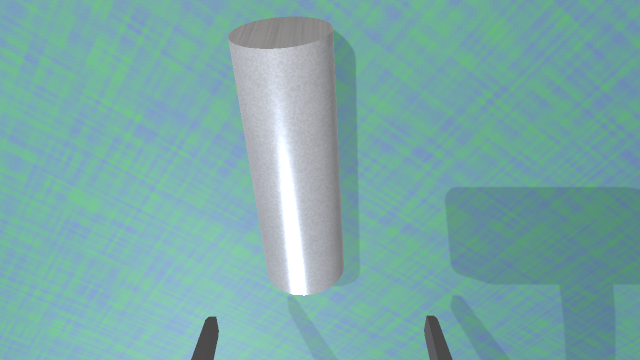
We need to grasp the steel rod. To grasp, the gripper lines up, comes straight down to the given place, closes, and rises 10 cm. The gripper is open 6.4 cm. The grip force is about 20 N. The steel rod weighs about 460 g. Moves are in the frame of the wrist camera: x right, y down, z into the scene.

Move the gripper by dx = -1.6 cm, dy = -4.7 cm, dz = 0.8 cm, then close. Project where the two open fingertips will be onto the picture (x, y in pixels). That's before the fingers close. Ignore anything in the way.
[174, 170] and [370, 169]

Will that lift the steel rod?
Yes.
